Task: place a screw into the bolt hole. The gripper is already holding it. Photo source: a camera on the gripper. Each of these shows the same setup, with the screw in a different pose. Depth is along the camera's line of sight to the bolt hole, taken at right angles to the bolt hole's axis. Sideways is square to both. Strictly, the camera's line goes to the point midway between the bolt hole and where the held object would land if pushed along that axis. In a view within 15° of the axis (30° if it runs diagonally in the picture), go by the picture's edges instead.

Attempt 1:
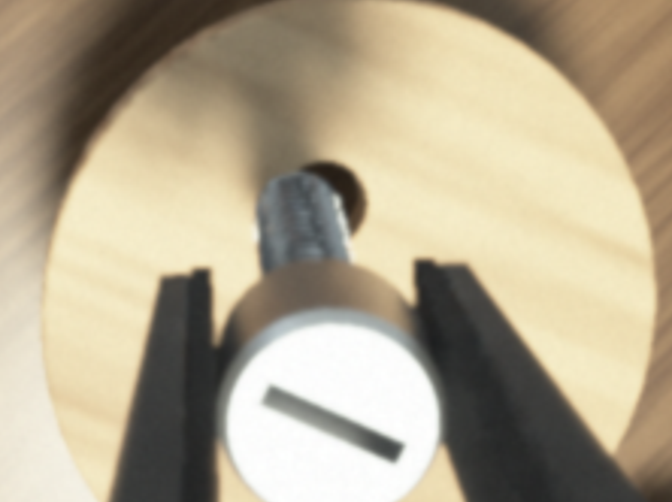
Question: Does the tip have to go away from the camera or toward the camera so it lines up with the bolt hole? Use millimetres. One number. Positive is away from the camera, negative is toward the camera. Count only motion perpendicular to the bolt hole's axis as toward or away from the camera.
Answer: 1.8
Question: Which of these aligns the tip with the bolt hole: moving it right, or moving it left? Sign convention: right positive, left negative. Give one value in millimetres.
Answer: 3.2
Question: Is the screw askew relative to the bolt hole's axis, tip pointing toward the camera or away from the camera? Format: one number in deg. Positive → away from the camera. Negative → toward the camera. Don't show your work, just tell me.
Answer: -3
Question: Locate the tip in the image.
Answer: x=296, y=212
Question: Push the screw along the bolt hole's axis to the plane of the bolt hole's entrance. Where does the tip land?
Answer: x=292, y=205

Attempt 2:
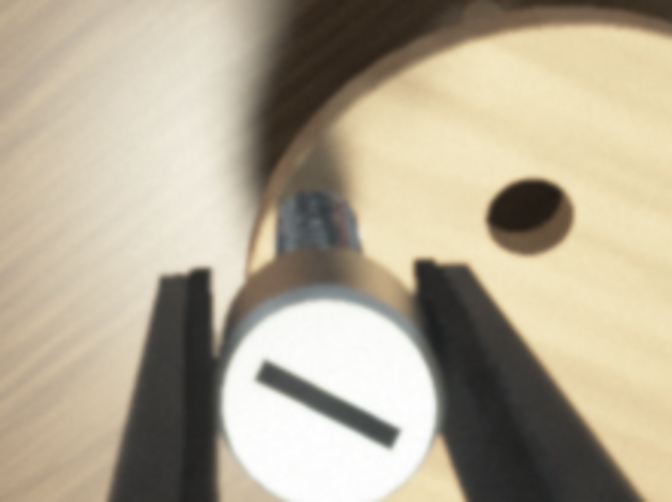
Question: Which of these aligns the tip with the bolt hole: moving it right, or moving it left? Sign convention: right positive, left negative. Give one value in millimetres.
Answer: 23.5
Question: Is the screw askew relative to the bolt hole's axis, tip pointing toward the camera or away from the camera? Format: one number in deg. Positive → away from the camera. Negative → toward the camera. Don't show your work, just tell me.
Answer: 13
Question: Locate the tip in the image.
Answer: x=317, y=229
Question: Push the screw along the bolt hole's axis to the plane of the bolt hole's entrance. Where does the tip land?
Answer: x=316, y=223

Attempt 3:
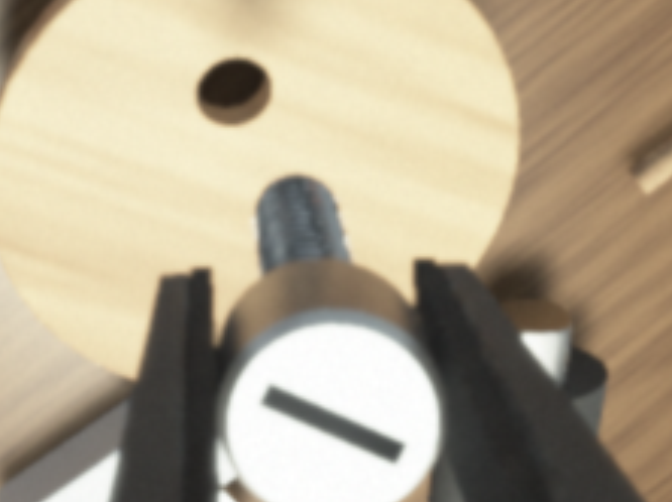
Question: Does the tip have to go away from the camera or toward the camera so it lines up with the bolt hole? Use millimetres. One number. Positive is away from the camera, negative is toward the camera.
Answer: -2.8
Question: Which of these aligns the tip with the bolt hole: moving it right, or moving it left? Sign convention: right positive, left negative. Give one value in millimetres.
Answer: -2.5
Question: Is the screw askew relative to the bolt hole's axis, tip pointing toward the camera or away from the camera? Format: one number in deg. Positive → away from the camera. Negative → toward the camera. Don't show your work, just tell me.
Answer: 12
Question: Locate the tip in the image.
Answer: x=296, y=212
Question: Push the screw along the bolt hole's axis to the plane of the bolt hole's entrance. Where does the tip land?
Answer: x=258, y=103

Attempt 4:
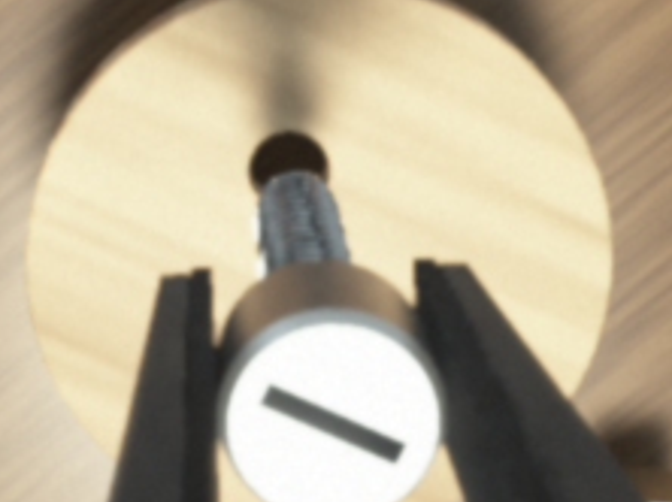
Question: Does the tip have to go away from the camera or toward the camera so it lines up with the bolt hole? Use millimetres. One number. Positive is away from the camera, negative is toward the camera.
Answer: 0.0
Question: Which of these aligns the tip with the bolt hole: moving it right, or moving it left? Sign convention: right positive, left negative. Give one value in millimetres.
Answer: 0.0
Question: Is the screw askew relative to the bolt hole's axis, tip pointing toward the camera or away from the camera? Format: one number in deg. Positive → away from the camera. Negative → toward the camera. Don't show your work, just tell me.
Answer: 0
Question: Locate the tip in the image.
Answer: x=296, y=212
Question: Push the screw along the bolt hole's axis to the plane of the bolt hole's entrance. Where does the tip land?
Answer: x=289, y=171
